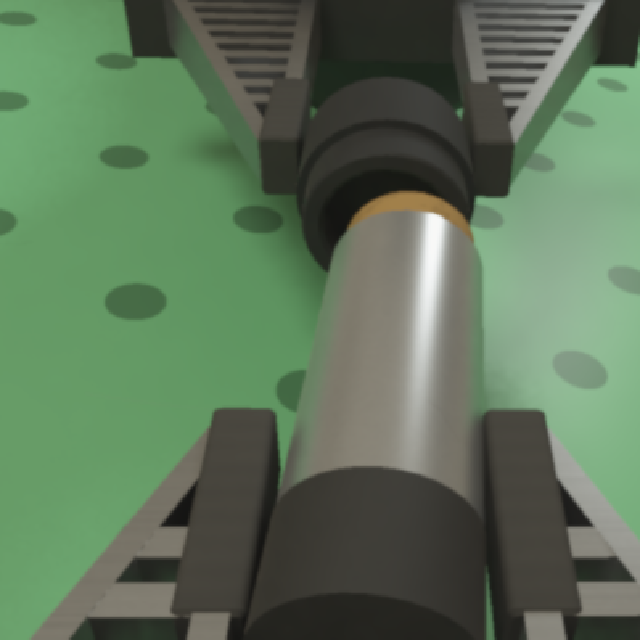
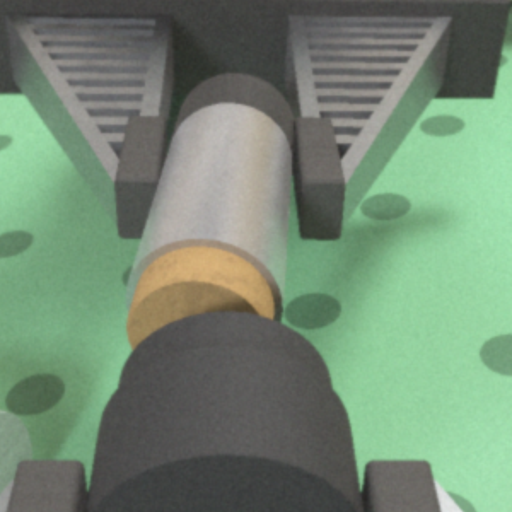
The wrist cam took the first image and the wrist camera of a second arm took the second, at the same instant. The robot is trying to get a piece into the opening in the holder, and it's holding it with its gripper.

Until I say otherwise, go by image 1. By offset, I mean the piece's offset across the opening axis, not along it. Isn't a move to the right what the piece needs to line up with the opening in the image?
No
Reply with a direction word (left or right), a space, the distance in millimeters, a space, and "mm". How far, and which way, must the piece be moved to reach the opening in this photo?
left 3.6 mm
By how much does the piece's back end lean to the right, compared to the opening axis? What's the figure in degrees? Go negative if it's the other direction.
-5
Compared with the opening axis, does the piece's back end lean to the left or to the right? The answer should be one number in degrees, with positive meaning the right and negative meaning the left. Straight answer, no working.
-5
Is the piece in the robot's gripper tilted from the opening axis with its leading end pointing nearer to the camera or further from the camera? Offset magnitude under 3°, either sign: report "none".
none
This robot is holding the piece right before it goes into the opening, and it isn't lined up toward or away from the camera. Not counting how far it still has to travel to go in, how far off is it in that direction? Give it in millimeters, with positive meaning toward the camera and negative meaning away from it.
+2.3 mm
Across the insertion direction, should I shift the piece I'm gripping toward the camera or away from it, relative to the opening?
I should shift it away from the camera.
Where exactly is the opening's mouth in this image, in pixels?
x=386, y=227
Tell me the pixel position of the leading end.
x=410, y=243
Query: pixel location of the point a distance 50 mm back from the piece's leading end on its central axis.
x=378, y=534
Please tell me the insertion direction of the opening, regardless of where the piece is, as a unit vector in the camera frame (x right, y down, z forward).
[-0.02, -0.57, 0.82]
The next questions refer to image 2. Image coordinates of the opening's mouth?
x=225, y=393
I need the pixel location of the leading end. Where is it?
x=198, y=338
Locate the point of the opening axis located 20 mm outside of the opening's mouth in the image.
x=225, y=296
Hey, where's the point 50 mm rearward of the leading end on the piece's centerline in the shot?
x=230, y=161
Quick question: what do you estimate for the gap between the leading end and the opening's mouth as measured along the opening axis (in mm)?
7.7 mm
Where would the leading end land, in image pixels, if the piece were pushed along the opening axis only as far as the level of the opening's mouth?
x=196, y=379
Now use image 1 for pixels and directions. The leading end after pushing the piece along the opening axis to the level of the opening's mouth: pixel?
x=409, y=215
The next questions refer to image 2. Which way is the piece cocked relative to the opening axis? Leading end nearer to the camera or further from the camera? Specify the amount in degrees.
Nearer, 2°
